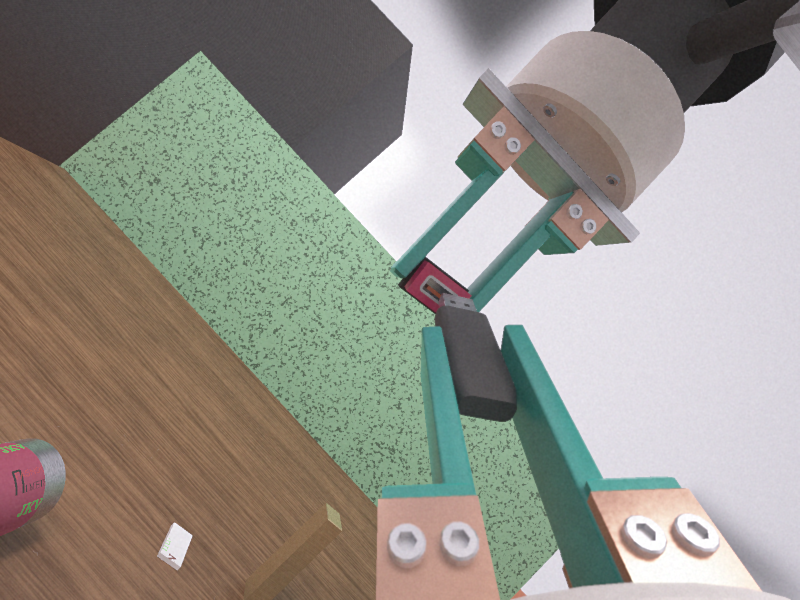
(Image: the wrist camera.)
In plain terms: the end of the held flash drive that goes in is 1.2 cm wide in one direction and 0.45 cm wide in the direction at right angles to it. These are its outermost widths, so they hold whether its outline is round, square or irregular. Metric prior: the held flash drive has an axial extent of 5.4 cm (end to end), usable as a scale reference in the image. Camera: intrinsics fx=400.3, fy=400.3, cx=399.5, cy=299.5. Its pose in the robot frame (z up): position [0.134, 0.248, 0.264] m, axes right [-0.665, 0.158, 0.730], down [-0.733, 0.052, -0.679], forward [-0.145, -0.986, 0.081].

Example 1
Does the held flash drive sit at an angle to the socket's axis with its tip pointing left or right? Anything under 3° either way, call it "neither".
neither
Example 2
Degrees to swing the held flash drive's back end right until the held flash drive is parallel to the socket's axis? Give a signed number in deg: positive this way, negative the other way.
1
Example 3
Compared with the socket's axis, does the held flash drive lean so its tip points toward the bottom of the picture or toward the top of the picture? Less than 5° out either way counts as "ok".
Up
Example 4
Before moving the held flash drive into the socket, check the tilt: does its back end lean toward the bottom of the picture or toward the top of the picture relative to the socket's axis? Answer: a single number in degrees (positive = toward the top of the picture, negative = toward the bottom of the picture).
-22
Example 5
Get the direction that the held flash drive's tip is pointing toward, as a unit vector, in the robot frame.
[0.27, -0.88, 0.39]
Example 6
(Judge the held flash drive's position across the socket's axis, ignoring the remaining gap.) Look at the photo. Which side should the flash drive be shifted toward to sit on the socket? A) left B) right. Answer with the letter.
A
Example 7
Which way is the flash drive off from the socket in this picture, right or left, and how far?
Right, 6 mm
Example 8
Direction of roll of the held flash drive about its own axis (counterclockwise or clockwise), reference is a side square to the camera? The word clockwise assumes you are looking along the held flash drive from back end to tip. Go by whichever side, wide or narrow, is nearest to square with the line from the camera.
Clockwise
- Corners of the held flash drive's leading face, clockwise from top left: [441, 292], [472, 299], [468, 309], [438, 302]
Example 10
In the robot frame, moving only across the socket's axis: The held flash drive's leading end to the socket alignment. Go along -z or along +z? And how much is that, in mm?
2 mm -z
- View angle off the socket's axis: 11°
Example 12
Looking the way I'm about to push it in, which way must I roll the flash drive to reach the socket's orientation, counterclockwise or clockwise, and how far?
Clockwise, 23°.
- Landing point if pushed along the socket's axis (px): [454, 299]
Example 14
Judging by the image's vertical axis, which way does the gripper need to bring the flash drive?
Up
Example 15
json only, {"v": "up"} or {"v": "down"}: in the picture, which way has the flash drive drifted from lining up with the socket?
{"v": "down"}
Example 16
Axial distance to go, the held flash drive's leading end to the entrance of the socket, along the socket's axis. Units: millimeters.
Unclear from nearly end-on: about 0 to 11 mm. A side view would settle it.
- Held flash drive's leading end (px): [455, 300]
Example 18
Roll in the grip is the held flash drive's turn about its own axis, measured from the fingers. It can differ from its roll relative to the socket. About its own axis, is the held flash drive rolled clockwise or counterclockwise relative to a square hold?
Clockwise
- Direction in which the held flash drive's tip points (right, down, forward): [-0.03, -0.51, 0.86]
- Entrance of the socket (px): [439, 293]
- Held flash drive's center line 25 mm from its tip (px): [467, 341]
